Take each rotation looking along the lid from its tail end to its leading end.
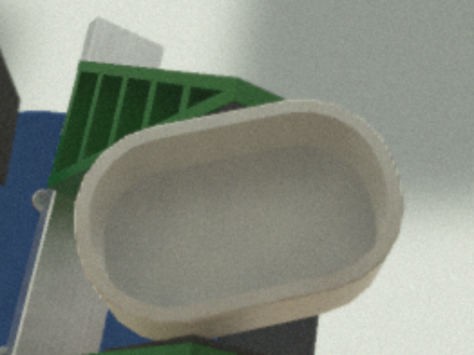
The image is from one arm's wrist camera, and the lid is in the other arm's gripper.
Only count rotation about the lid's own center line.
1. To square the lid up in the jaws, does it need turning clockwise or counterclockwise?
Counterclockwise

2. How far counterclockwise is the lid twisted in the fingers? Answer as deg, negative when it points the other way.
-21
